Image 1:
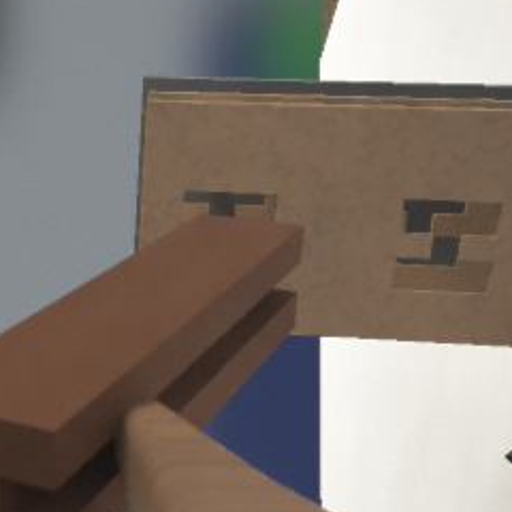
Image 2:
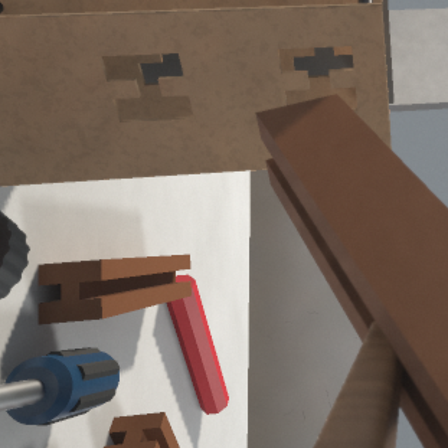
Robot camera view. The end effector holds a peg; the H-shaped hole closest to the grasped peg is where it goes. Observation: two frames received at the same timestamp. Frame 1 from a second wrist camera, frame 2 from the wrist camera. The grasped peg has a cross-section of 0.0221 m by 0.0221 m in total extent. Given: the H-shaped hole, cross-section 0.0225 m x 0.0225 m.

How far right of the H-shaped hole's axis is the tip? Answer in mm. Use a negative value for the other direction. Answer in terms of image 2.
-1.8

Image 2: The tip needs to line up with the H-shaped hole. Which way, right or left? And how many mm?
right, 1.8 mm

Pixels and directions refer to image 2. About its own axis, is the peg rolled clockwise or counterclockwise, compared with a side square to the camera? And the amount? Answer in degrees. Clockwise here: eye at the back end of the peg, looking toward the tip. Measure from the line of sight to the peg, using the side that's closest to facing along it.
clockwise, 24 degrees

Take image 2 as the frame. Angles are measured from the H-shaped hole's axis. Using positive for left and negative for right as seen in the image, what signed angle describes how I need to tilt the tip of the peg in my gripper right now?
-21°

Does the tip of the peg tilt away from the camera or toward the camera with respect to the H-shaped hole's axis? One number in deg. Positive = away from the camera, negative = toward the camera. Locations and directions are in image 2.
9

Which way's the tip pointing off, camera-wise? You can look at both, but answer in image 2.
Away from the camera.

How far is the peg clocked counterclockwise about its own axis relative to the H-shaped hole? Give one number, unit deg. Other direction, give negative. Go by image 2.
1

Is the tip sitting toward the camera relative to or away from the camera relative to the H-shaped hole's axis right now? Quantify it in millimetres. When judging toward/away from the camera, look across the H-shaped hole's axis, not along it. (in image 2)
away, 1.4 mm

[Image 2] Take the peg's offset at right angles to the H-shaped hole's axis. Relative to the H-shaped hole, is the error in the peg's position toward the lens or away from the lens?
Away from the lens
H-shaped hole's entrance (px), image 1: (227, 237)
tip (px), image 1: (247, 270)
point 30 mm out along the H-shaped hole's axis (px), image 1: (235, 267)
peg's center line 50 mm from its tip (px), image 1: (154, 346)
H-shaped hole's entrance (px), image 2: (318, 80)
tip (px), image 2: (303, 139)
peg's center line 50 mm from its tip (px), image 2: (373, 232)
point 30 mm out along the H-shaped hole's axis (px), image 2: (312, 126)
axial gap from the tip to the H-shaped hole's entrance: 35.2 mm
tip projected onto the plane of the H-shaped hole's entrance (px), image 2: (312, 83)
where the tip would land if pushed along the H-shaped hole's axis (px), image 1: (236, 234)

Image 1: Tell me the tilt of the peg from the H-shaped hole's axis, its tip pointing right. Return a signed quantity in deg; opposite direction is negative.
22

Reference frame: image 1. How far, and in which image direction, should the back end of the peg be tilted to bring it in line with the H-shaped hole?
22° to the right
